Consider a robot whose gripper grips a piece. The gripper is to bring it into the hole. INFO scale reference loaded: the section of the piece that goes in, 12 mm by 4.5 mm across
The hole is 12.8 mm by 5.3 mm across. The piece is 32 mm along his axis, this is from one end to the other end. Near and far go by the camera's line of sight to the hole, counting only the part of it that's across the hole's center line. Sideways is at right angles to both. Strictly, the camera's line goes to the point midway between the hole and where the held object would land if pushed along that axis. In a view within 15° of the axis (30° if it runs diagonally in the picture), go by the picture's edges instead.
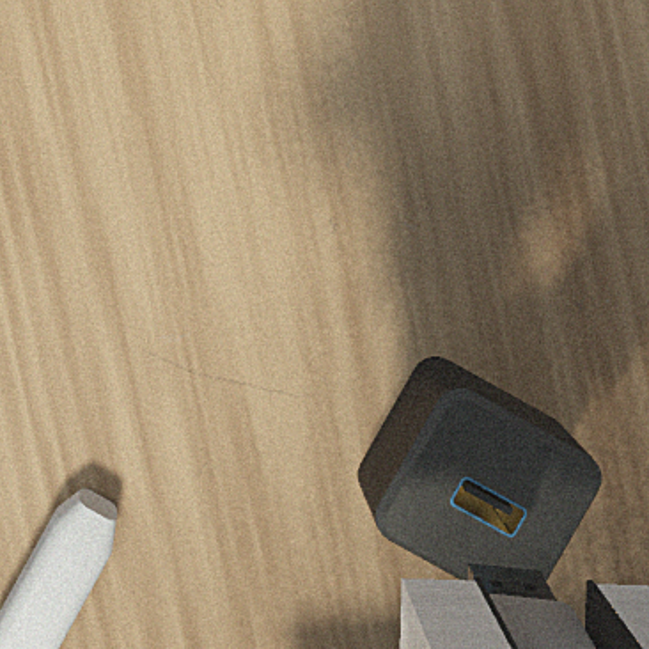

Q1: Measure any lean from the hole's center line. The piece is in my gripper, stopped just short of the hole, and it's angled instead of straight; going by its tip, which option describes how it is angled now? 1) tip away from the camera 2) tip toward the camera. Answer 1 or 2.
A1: 1
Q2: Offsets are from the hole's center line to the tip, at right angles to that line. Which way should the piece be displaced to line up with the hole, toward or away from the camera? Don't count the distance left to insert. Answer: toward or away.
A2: toward
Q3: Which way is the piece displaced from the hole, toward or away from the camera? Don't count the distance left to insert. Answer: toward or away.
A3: away
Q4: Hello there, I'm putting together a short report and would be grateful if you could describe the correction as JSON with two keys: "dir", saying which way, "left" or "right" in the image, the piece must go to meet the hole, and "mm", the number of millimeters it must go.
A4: {"dir": "right", "mm": 4.5}
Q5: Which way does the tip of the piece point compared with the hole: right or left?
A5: Right
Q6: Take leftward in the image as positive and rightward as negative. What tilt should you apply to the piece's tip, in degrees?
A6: 4°
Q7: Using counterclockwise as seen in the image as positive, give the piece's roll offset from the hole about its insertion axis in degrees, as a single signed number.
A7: 28
